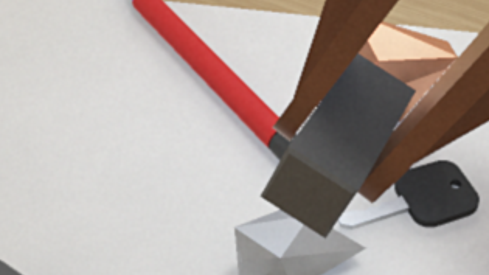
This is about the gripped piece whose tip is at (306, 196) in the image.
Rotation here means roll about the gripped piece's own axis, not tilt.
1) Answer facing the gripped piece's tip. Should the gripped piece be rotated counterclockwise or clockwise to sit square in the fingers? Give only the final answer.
Clockwise
